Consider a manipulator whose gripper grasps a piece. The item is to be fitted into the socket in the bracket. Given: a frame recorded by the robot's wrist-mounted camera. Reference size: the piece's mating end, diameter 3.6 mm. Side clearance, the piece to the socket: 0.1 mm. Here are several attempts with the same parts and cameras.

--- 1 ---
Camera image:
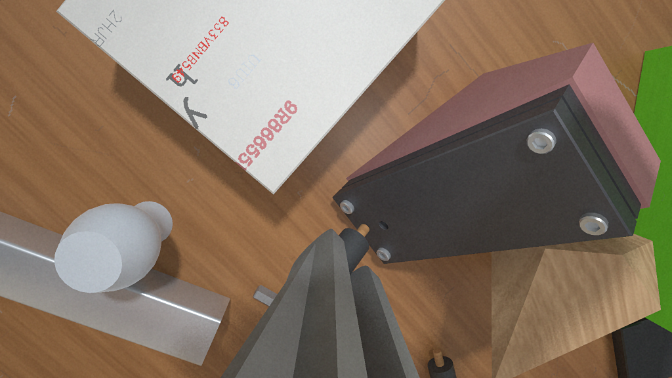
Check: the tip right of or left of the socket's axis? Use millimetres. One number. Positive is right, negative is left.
-4.4
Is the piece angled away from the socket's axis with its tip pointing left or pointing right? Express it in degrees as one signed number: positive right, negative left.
-2
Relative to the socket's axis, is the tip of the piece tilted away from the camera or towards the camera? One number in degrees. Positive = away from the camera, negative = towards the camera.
1
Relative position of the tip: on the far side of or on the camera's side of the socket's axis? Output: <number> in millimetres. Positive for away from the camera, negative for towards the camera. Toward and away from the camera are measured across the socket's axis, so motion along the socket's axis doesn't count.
-1.6
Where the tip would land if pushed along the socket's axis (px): (375, 215)
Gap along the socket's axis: 6.7 mm

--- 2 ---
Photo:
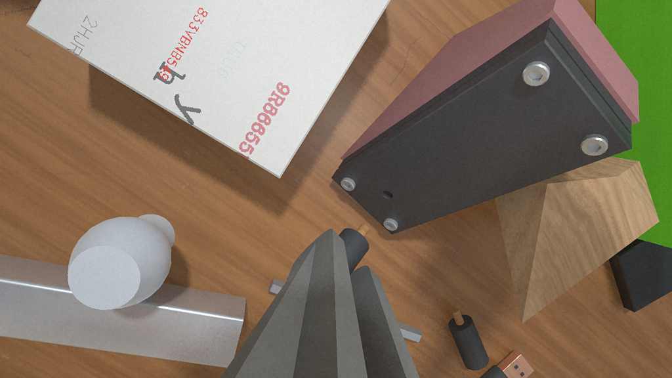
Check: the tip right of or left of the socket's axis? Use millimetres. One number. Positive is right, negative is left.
-1.4
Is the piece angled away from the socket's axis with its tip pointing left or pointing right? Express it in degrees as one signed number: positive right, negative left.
8
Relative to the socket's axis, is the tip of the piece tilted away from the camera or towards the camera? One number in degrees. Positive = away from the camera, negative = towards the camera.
0
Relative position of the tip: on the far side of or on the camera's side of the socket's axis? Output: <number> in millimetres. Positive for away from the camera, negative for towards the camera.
2.8
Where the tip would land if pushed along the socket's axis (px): (381, 197)
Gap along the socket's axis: 15.4 mm
